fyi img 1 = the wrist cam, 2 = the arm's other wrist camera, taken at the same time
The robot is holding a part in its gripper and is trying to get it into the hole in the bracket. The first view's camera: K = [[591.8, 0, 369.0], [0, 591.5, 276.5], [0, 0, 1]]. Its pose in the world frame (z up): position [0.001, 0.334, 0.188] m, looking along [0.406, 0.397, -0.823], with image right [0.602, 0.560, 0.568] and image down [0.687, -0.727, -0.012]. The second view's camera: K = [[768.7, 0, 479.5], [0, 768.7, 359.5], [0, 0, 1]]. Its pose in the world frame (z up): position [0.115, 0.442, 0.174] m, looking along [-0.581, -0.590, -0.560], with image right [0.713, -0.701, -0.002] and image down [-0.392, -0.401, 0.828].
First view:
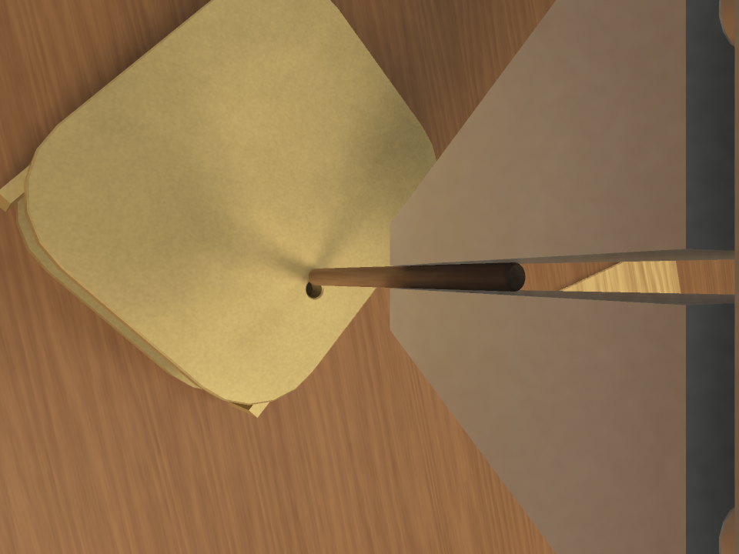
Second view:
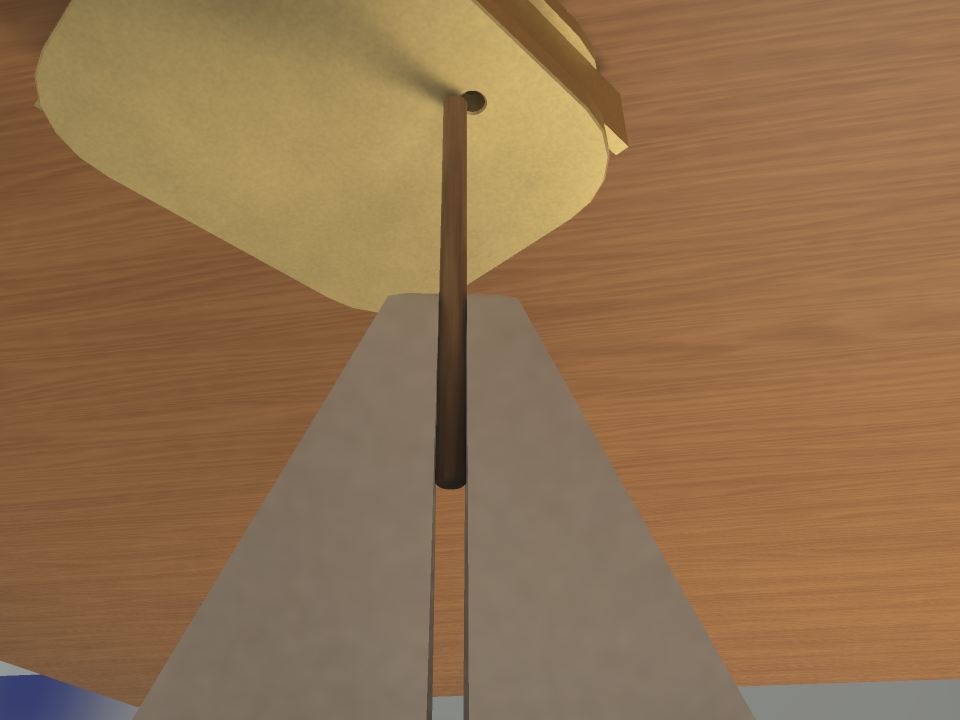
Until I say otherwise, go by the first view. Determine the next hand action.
Swing the part's rear end 6° farther from the camera, pivoting on its tip. Shift the part 0.0030 m down in the image. Then slide it straight in.
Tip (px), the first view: [315, 276]
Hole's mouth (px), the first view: [314, 289]
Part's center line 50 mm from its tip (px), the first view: [435, 276]
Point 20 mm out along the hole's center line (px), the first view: [360, 289]
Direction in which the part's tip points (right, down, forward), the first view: [-0.49, 0.00, 0.87]
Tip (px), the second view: [455, 102]
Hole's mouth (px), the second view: [472, 102]
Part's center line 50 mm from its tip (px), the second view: [452, 354]
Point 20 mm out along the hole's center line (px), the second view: [471, 183]
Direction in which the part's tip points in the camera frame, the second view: [-0.01, -0.88, 0.48]
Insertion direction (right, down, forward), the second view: [0.00, -0.83, 0.56]
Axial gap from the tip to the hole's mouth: 0.0003 m
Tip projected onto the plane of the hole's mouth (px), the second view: [455, 101]
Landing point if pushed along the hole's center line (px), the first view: [315, 277]

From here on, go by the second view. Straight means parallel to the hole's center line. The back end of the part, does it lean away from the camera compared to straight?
Yes

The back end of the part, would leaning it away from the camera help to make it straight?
No
